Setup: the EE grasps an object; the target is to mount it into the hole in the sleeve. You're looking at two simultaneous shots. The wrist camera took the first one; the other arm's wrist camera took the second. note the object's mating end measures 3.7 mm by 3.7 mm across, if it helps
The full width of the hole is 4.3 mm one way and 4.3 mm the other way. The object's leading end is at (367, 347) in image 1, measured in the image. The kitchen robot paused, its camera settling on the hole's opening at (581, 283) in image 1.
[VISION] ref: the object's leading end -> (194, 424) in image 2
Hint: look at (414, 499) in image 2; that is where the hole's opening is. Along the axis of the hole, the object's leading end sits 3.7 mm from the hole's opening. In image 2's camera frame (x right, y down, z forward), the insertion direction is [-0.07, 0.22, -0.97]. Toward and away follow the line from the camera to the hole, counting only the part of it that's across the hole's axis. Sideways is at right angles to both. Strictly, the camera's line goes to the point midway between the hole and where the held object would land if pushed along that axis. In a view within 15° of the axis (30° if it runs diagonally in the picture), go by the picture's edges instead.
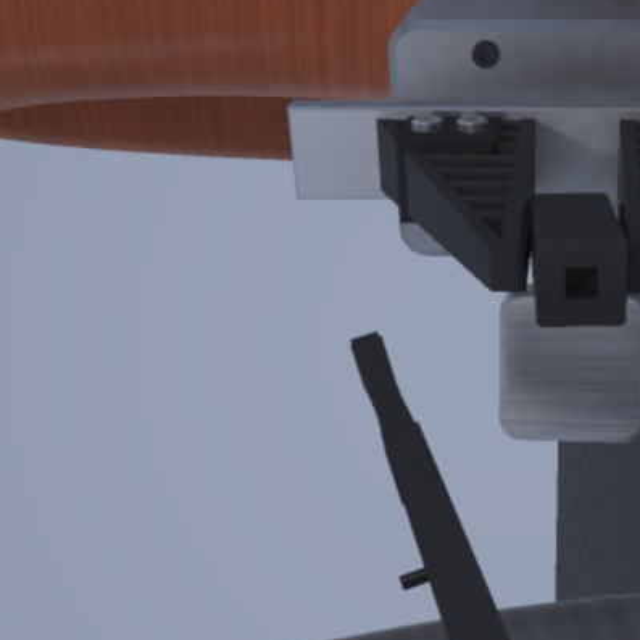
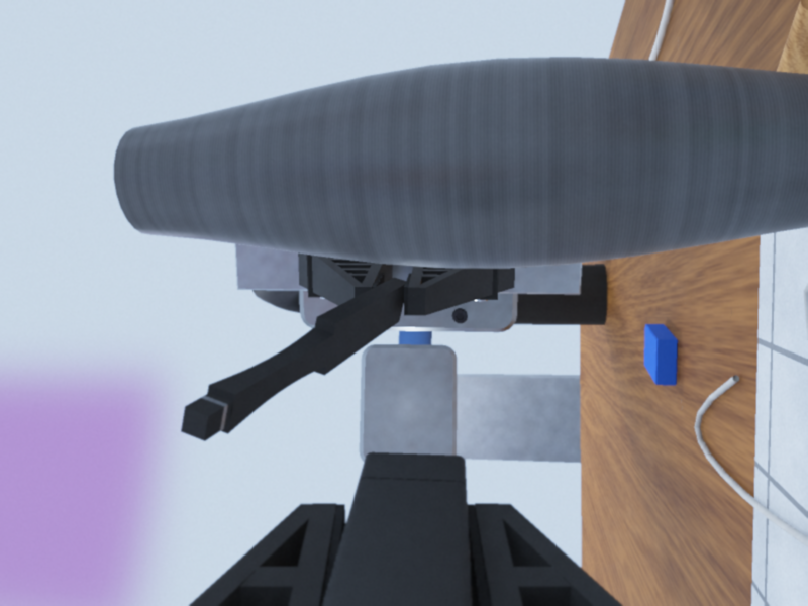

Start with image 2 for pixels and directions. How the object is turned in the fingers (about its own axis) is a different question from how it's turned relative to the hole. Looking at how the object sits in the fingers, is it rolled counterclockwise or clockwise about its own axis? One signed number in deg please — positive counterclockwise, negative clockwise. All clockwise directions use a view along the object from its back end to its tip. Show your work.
Across its tip, its midline runs from (181, 419) to (206, 429)
Square in the fingers, that would run from (181, 422) to (206, 426)
So it's rolled about 14° counterclockwise
Answer: +14

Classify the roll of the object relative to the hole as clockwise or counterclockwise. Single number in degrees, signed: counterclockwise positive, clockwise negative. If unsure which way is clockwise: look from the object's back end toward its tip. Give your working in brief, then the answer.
Across its tip, its midline runs from (181, 419) to (206, 429)
Matched to the hole, that would run from (181, 422) to (206, 426)
So it's rolled about 14° counterclockwise
Answer: +14

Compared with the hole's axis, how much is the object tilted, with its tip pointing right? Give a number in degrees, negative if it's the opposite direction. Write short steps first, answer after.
Tip at (194, 424)
50 mm back along its center line: (342, 333)
If it were straight, that would be at (285, 328)
The difference has a component of 53.8 px right
At about 5.06 px/mm, that's 53.8 / 5.06 = 10.6 mm
Its back end leans asin(10.6 / 50) = 12° that way, so its tip points left
Answer: -12
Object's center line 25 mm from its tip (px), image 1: (393, 417)
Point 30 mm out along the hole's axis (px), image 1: (599, 360)
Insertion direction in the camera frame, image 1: [-0.01, -0.33, 0.94]
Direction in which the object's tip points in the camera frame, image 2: [-0.30, 0.20, -0.93]
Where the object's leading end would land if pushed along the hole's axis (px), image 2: (183, 435)
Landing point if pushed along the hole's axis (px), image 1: (370, 338)
